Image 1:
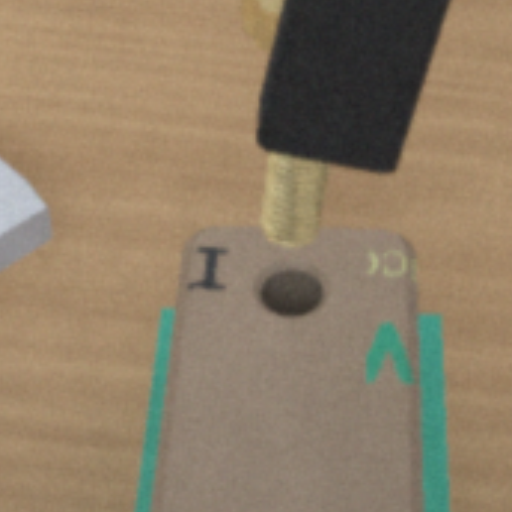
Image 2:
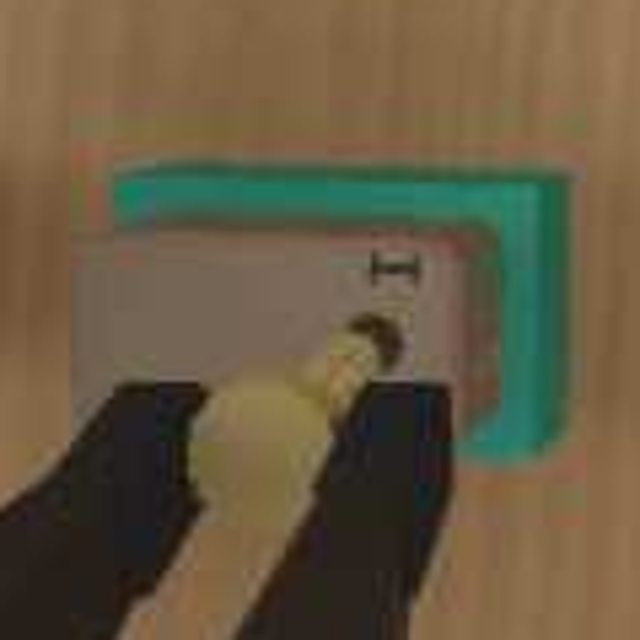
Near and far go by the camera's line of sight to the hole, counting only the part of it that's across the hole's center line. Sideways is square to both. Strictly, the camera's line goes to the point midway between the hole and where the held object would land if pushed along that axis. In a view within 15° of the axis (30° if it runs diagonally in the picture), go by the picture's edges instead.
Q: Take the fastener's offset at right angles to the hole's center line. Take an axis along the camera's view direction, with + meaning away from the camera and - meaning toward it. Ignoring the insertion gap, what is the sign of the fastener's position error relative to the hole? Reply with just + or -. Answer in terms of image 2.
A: -

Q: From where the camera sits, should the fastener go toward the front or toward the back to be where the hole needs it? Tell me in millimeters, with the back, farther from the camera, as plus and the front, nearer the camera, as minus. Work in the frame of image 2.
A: +1 mm

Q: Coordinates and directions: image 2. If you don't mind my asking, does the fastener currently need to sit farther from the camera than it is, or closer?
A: farther

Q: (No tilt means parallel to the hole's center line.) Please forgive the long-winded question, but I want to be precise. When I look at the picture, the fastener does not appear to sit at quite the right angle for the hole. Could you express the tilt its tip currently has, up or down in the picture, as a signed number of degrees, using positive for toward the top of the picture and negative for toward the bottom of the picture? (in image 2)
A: +7°
